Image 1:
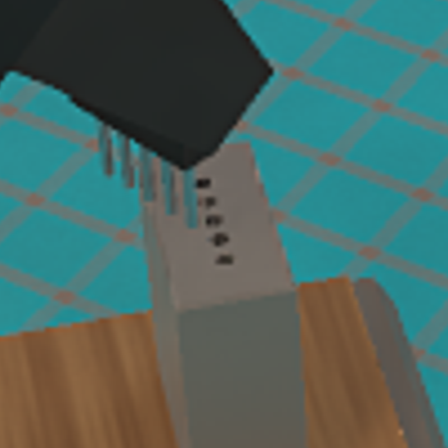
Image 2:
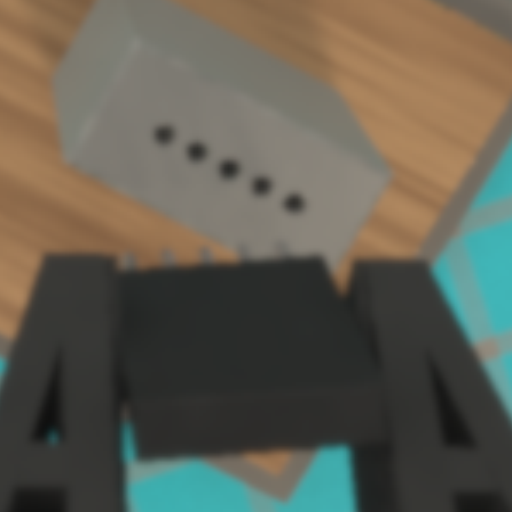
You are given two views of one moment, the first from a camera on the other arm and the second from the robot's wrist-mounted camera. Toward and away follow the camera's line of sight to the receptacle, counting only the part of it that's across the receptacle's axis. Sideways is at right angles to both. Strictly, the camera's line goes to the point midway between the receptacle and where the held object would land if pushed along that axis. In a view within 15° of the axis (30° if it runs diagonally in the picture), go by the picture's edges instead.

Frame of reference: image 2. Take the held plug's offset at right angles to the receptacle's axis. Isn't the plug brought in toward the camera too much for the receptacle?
No

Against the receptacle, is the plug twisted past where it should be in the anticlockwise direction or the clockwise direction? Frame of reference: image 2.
anticlockwise

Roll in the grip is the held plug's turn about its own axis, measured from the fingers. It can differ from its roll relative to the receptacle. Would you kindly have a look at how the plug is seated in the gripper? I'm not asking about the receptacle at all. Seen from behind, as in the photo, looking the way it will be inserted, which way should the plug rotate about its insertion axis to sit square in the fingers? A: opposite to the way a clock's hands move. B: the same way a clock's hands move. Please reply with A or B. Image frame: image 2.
B

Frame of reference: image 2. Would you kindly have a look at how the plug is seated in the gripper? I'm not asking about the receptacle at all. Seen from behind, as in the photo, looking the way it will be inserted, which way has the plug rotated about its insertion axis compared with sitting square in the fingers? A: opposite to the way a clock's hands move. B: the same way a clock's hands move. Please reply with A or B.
A

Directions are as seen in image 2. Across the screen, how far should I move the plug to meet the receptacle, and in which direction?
3.5 mm to the right

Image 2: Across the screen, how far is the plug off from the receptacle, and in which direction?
3.5 mm to the left
